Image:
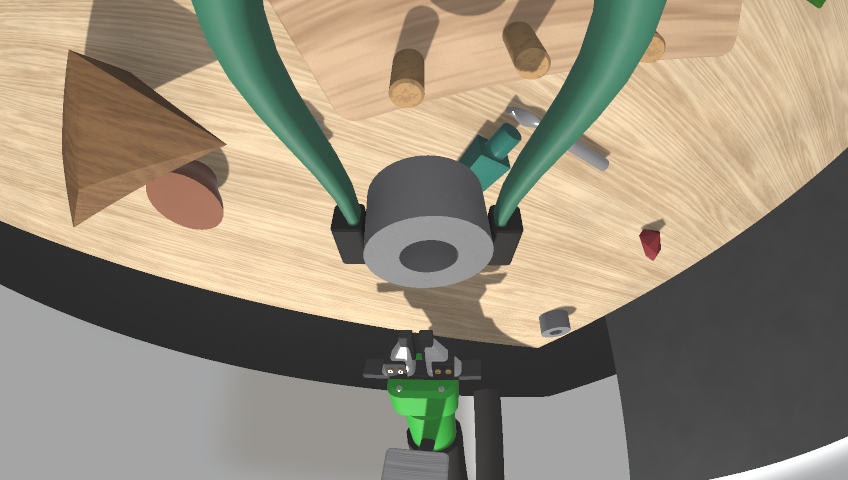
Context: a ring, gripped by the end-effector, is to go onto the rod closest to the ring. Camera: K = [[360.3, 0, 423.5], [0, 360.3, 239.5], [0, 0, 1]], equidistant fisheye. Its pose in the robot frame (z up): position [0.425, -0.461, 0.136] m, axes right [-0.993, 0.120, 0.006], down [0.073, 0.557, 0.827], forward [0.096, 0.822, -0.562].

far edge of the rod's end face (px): (406, 107)
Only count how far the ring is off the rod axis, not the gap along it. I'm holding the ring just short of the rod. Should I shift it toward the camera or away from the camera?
I should shift it toward the camera.
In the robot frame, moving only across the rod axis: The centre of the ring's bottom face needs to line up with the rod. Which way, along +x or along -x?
+x
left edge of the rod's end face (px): (391, 95)
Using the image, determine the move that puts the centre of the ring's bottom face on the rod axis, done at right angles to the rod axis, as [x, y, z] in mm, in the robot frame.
[4.7, -9.9, 0.0]
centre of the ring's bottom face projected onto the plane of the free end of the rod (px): (424, 117)
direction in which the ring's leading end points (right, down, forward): [-0.05, -0.81, 0.58]
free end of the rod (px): (406, 95)
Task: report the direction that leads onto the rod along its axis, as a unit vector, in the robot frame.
[0.00, 0.00, -1.00]
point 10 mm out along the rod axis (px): (405, 112)
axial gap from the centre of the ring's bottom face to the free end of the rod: 38 mm
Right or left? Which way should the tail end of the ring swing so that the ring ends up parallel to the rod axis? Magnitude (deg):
2° left
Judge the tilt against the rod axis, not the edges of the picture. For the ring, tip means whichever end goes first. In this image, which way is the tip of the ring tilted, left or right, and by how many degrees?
Left, 2 degrees
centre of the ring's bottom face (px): (424, 198)
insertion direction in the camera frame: [-0.01, -0.83, 0.56]
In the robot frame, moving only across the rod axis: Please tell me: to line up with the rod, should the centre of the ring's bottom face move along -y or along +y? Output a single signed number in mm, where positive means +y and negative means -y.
-10
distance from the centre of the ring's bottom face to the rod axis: 11 mm
